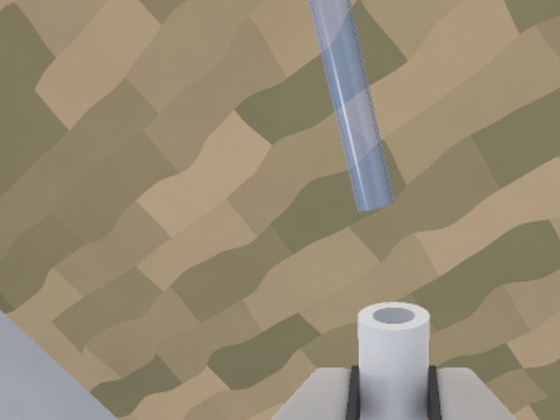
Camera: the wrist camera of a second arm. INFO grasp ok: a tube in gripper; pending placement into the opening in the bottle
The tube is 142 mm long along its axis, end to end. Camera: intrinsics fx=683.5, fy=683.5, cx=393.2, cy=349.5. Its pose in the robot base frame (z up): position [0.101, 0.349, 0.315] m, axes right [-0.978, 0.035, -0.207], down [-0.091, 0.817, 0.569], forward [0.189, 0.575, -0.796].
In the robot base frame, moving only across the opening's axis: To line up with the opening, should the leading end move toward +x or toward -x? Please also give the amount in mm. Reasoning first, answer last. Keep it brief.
Move to the right ≈ 2.4 mm, along [-0.98, 0.04, -0.22]
Move away from the viewer ≈ 2.7 mm, along [0.22, 0.16, -0.96]
x: 2.4 × -0.98 + 2.7 × 0.22 = -1.8 mm
Final answer: 1.8 mm -x
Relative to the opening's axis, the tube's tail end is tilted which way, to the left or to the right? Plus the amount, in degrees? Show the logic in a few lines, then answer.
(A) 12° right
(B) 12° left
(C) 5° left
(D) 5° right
Leading end at [376, 207]
20 mm back along its center line: [340, 50]
If it were straight, that would be at [374, 44]
The difference has a component of 34.9 px to the left
At about 8.04 px/mm, that's 34.9 / 8.04 = 4.3 mm
Its tail end leans asin(4.3 / 20) = 12° that way, so its leading end points to the right
Final answer: B
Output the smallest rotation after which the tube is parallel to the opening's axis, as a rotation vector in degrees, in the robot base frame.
[-7, 2, -14]
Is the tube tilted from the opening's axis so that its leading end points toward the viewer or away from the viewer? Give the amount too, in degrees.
10° toward
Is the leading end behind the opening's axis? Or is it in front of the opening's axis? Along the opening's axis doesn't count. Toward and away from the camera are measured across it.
In front
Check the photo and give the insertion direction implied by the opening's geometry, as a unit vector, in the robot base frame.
[0.00, 0.99, 0.17]
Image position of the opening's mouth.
[393, 315]
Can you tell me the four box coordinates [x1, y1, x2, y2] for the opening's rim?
[372, 307, 414, 323]
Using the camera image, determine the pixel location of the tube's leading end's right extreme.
[394, 203]
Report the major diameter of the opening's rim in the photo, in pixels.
42
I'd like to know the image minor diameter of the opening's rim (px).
17
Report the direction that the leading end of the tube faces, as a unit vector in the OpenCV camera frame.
[0.22, 0.94, 0.27]
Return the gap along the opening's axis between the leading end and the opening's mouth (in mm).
17.0
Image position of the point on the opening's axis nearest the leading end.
[393, 202]
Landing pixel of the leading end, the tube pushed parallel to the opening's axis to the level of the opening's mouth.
[377, 322]
